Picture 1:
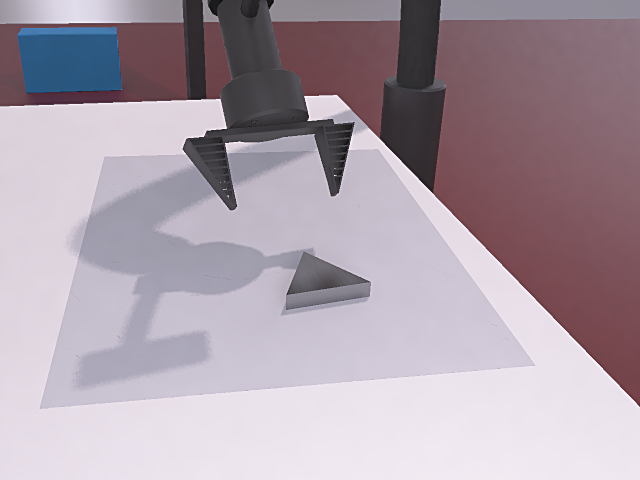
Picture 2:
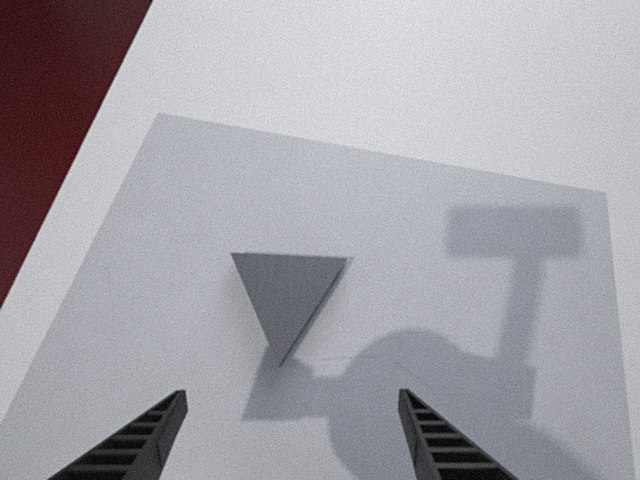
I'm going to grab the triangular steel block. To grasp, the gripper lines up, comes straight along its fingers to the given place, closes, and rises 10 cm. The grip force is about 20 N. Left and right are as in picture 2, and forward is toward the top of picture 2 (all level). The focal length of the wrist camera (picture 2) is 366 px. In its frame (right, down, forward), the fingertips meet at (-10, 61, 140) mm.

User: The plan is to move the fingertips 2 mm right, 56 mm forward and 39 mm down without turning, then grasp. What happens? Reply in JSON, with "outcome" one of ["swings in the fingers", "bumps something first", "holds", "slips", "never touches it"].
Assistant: {"outcome": "slips"}

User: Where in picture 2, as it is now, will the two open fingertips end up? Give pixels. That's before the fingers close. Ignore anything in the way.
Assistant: (230, 286) and (379, 285)

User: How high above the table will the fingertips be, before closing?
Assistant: 12 mm

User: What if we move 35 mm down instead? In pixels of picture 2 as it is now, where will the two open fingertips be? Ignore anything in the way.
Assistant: (211, 399) and (383, 398)

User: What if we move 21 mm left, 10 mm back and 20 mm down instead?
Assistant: (150, 424) and (341, 423)
